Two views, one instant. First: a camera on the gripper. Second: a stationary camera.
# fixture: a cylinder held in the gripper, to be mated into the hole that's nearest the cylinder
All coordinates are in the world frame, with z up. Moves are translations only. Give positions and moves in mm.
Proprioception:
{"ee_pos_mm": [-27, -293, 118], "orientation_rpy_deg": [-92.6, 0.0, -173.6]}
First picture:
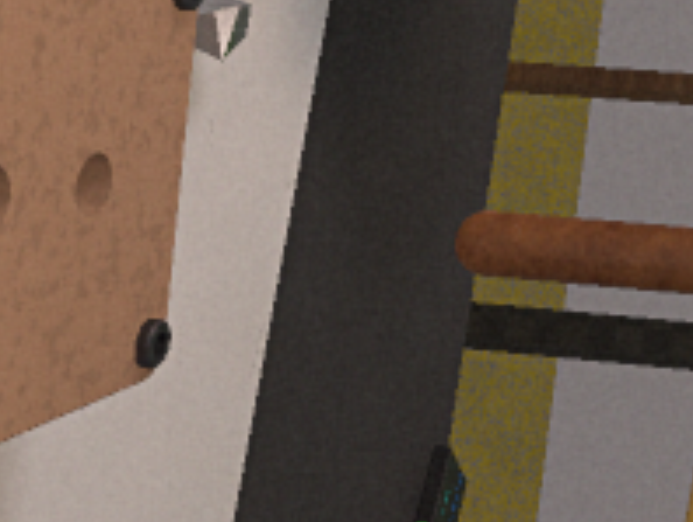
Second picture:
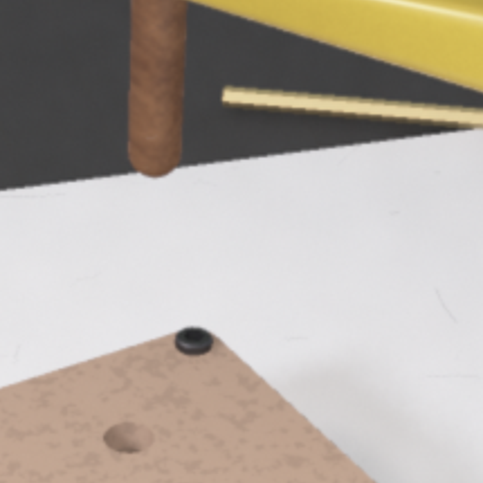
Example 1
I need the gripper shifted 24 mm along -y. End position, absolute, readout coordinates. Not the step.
[-27, -317, 118]
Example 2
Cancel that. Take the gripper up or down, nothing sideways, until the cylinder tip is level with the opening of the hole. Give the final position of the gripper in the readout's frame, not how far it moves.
[-27, -293, 69]
